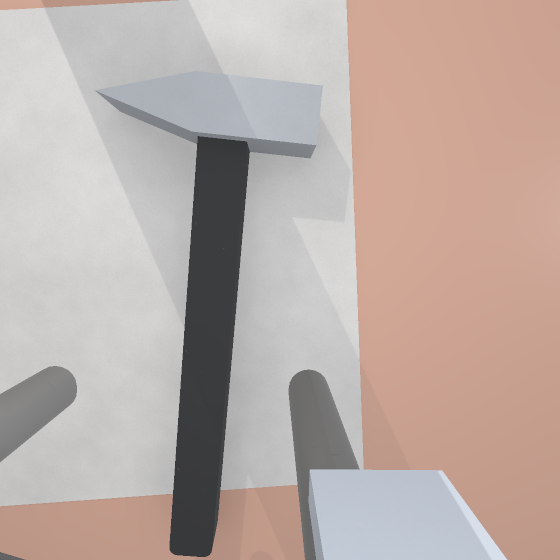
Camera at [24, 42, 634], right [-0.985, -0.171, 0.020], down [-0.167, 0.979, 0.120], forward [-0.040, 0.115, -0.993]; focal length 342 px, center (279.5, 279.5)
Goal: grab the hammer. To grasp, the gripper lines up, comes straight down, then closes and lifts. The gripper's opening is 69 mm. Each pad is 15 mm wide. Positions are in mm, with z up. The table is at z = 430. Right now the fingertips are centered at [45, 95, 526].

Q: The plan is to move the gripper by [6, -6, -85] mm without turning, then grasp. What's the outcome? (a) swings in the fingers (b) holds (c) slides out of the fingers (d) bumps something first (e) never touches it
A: a

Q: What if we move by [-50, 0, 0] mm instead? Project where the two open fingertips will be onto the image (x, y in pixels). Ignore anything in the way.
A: [228, 410] and [433, 412]

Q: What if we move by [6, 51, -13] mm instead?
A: [68, 497] and [249, 498]

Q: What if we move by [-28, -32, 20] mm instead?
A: [154, 319] and [414, 323]

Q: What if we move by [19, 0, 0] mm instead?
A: [20, 378] and [232, 380]
